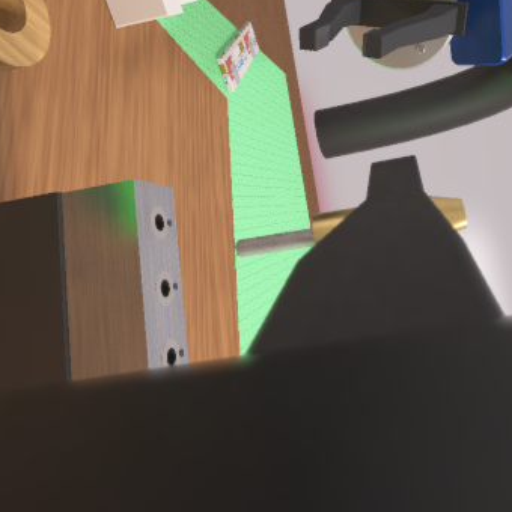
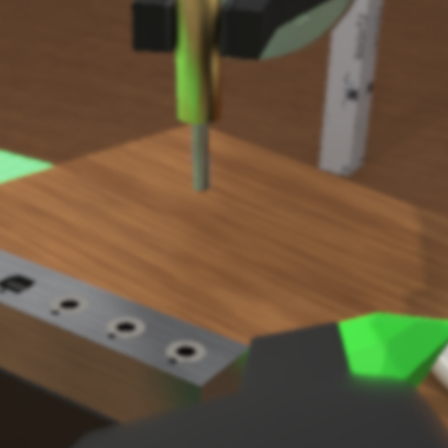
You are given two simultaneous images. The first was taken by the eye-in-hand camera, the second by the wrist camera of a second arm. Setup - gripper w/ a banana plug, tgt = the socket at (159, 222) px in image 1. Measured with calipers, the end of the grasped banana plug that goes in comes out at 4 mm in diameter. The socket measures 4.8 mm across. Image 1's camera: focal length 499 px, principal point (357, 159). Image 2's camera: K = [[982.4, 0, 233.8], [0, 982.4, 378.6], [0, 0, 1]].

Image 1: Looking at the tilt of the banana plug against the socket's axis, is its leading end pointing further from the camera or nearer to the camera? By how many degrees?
Nearer, 3°

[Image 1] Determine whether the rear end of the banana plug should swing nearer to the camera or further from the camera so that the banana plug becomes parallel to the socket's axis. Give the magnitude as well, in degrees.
Nearer, 3°

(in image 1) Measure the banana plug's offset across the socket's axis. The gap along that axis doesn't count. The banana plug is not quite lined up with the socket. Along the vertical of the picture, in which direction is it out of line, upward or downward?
Downward

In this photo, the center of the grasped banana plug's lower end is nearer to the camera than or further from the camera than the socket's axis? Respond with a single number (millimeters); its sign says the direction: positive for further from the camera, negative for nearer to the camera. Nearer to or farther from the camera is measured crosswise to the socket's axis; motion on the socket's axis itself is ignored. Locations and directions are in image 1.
-23

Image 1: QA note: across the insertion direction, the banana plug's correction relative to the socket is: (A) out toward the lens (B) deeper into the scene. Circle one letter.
B

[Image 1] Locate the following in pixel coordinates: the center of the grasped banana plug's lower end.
(237, 248)

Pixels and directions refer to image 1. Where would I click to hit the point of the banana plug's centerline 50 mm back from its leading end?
(462, 213)

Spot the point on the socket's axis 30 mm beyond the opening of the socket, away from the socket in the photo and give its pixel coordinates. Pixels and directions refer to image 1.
(264, 203)

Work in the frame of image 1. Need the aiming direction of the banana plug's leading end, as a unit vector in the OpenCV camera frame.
[-0.99, 0.16, 0.05]

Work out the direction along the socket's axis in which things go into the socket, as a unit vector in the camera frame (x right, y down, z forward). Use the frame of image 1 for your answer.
[-0.98, 0.18, 0.10]

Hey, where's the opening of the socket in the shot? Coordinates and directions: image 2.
(185, 351)

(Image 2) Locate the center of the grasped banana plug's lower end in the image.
(201, 189)

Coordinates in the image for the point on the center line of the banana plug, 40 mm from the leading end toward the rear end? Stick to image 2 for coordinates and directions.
(198, 14)

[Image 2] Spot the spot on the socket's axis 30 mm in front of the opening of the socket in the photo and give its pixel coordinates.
(188, 232)

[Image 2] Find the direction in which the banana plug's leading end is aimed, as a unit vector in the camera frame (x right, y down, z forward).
[0.00, 0.81, 0.59]

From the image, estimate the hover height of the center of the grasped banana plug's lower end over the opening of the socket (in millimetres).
29 mm

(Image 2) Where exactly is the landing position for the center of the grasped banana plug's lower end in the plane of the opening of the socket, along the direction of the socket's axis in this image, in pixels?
(198, 299)

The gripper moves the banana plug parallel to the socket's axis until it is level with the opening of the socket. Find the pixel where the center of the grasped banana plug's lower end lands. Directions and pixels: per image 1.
(113, 270)

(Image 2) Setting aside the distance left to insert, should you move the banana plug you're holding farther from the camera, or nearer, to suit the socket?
Nearer

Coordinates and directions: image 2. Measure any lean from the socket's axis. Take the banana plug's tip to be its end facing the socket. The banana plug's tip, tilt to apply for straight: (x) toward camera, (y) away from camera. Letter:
x
